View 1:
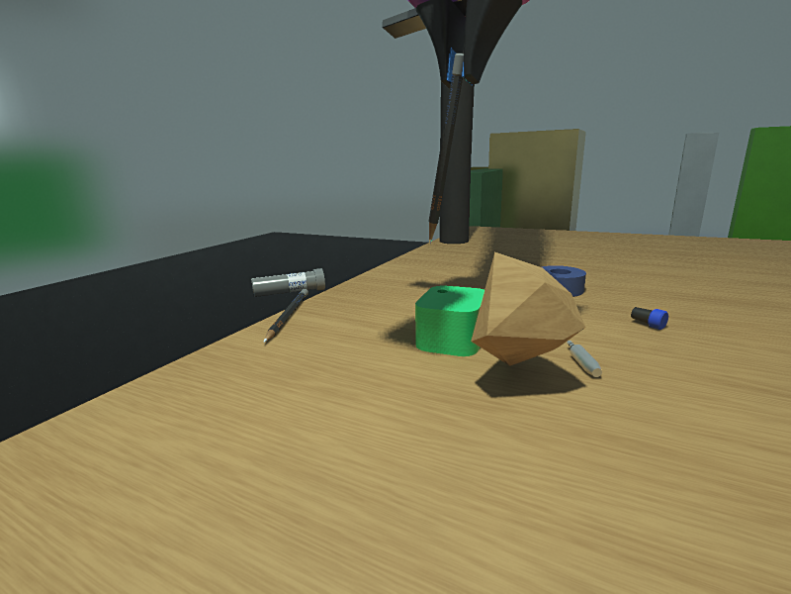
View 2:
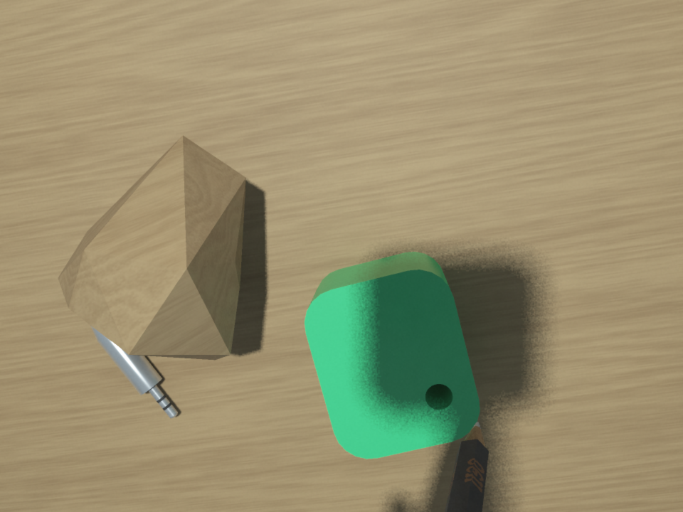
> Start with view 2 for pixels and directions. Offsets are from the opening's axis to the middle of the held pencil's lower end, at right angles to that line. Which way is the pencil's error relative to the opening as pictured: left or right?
Right
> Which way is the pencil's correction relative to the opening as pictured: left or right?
Left
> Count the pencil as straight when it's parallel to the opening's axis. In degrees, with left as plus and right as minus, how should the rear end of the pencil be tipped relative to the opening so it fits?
-11°
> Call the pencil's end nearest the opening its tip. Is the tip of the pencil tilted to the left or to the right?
The tip is tilted to the right.
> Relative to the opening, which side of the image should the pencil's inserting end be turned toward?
Left
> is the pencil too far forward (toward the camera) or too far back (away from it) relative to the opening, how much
too far forward, 5.9 mm
